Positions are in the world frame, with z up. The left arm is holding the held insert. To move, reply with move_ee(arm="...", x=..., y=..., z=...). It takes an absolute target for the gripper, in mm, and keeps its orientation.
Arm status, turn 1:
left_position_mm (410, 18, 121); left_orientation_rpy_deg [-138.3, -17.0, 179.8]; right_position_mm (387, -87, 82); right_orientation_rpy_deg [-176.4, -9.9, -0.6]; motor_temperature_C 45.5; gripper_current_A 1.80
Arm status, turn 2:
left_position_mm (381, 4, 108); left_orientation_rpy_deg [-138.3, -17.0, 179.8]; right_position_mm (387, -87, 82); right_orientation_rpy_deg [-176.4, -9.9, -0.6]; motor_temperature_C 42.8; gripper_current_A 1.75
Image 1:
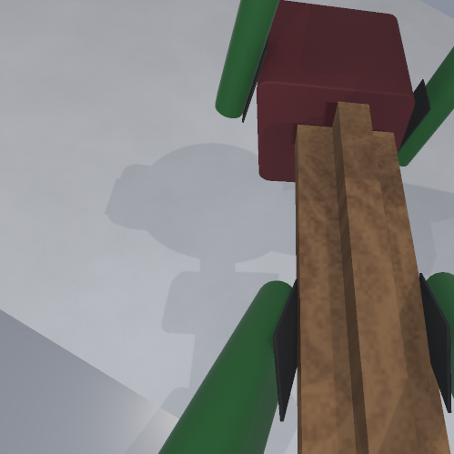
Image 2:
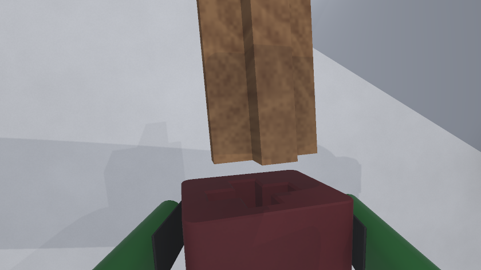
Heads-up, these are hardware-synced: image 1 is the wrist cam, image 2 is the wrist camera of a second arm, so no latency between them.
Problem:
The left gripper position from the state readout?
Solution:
(381, 4, 108)

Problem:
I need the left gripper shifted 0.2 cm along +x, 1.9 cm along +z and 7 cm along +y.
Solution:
move_ee(arm="left", x=383, y=74, z=127)
